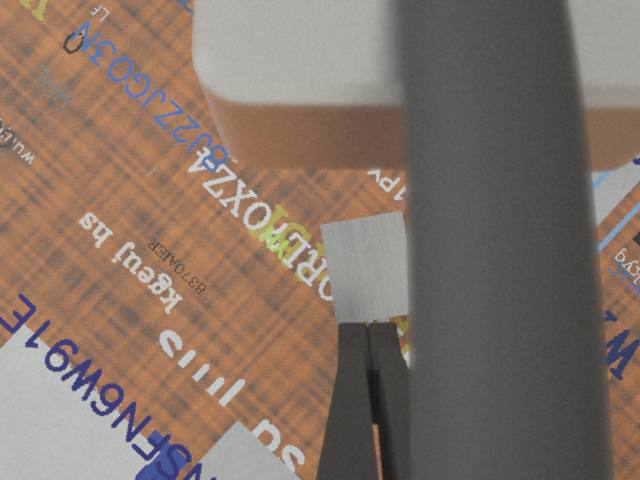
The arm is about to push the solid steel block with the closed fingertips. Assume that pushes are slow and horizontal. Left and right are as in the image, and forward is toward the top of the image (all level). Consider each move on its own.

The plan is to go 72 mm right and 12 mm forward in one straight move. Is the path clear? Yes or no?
Yes

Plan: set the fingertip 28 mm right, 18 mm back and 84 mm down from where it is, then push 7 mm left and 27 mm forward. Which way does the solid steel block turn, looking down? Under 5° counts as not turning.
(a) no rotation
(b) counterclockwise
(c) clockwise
b

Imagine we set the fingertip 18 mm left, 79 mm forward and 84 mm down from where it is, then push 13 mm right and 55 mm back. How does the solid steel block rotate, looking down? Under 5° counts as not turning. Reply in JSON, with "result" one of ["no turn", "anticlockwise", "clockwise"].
{"result": "anticlockwise"}

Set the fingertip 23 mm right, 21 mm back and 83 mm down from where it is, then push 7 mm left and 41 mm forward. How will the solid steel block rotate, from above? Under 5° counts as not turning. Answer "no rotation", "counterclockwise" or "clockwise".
counterclockwise
